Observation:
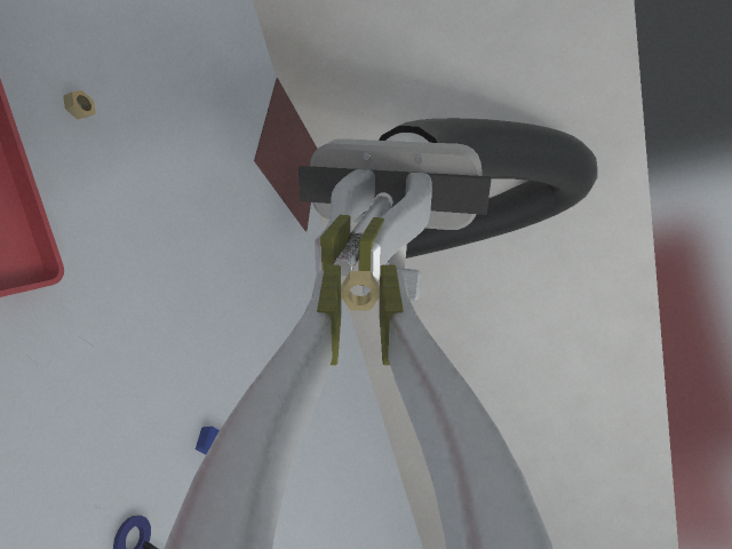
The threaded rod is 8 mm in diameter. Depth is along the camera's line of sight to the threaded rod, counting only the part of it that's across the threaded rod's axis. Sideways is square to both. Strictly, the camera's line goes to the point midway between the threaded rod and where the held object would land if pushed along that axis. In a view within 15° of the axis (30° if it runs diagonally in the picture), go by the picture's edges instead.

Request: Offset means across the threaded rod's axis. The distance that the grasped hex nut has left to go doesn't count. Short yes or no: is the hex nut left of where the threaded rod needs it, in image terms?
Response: No
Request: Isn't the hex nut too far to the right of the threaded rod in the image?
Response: Yes
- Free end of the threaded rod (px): (342, 268)
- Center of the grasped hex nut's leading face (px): (360, 286)
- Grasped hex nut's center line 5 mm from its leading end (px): (360, 292)
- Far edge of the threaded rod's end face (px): (338, 275)
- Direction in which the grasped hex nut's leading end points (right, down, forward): [-0.01, -0.46, 0.89]
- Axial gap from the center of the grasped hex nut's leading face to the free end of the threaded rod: 11.2 mm
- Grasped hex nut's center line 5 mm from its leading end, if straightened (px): (357, 292)
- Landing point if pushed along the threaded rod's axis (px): (366, 273)
